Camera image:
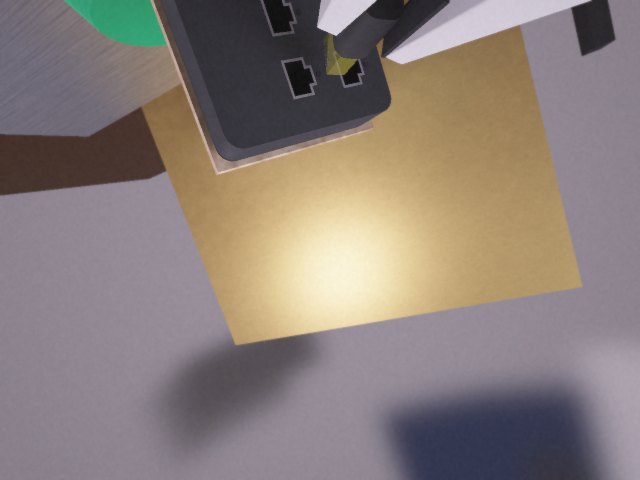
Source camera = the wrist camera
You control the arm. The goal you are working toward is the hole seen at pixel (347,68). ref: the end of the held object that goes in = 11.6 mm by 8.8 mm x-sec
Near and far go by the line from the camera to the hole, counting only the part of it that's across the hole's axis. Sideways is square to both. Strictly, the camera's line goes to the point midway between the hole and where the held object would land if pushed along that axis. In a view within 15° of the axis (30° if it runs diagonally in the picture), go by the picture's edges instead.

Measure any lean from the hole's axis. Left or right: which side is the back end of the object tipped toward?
Left
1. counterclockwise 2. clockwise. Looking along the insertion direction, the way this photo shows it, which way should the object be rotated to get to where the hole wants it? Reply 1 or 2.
1
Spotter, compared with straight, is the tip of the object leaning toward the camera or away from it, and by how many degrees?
Away from the camera, 5°
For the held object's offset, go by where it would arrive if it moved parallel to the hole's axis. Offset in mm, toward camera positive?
10.1 mm
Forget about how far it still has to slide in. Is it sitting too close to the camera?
Yes
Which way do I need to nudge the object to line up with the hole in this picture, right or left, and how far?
Right, 6.1 mm
